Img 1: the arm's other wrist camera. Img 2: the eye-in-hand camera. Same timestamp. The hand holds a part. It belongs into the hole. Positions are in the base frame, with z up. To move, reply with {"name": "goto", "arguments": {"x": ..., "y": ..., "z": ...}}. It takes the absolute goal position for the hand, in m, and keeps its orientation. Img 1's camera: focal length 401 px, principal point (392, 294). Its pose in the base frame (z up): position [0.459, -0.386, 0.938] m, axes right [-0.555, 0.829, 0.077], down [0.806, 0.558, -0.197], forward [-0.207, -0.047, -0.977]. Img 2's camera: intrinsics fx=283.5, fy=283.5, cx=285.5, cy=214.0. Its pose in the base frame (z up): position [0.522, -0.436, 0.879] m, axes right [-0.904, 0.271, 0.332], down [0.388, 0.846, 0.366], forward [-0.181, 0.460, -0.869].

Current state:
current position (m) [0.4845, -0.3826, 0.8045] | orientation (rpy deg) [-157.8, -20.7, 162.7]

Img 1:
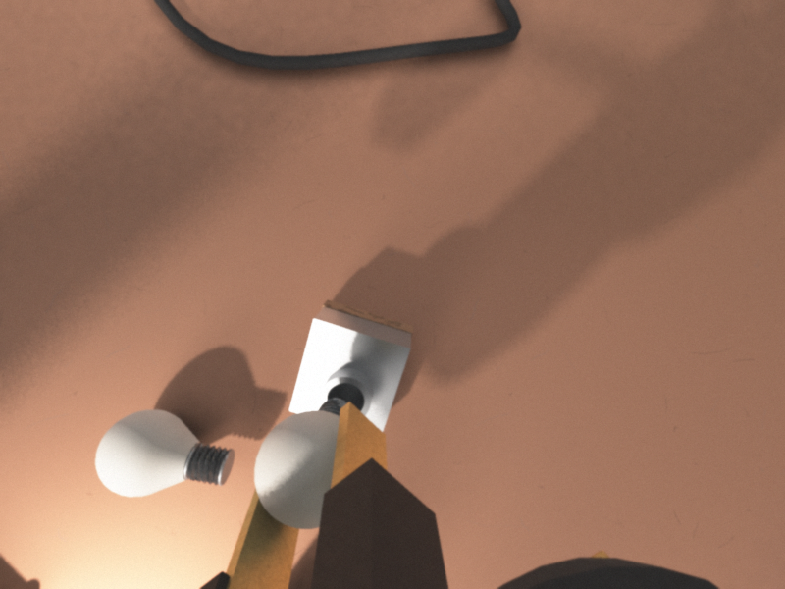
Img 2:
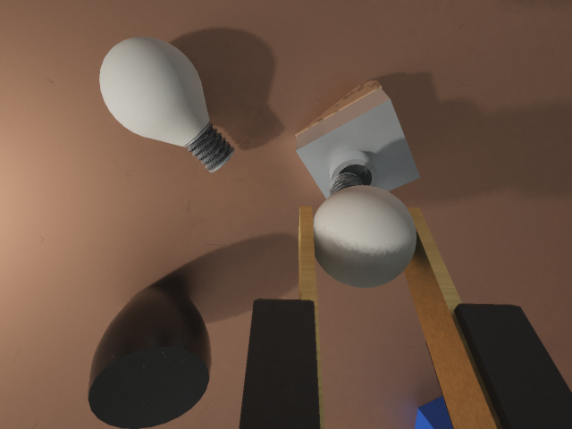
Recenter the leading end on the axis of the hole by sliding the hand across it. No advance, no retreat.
{"name": "goto", "arguments": {"x": 0.4808, "y": -0.3821, "z": 0.8062}}
